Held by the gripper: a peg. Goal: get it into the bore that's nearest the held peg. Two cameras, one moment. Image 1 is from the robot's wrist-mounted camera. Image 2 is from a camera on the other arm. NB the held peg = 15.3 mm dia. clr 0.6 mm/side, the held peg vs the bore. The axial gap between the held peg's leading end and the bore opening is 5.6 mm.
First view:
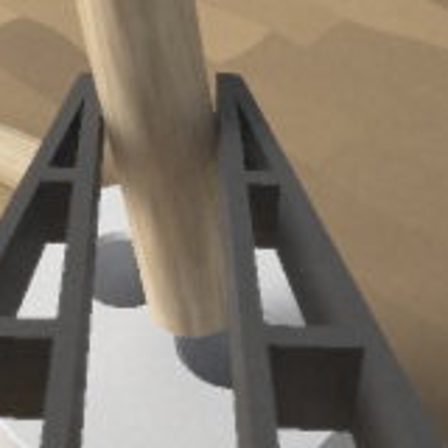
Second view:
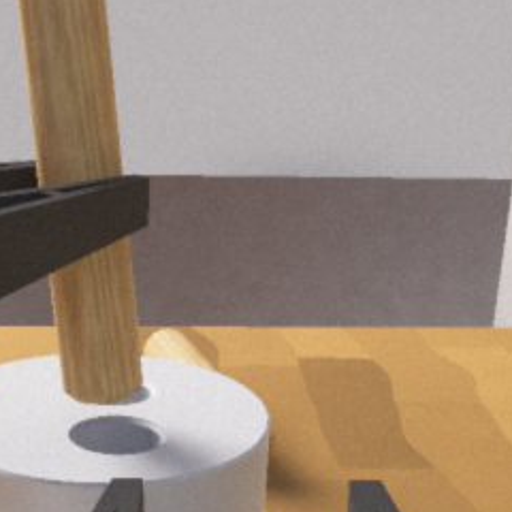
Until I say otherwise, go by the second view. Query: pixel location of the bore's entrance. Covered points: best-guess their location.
[117, 434]
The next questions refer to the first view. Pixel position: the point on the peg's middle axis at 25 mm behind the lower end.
[173, 189]
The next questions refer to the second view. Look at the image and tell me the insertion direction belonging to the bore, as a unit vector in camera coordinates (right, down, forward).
[-0.03, 0.93, 0.36]
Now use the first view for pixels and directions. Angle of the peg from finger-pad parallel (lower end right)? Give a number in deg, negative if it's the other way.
9
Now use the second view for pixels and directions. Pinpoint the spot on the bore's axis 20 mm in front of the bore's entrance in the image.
[119, 333]
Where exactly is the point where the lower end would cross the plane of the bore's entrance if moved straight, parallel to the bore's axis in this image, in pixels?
[103, 422]
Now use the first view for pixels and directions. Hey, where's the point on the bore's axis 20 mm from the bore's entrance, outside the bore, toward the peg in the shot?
[237, 250]
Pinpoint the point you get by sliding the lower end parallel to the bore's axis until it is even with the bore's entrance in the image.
[196, 331]
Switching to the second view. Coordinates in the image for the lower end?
[104, 395]
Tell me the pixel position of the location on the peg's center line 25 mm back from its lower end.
[90, 265]
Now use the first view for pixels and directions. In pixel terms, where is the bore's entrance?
[231, 341]
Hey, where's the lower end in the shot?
[197, 307]
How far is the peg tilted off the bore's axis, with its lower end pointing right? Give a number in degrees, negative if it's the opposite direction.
9
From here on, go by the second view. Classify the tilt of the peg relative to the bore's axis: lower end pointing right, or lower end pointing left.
right
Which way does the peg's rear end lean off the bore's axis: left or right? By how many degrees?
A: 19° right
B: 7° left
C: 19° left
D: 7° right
B
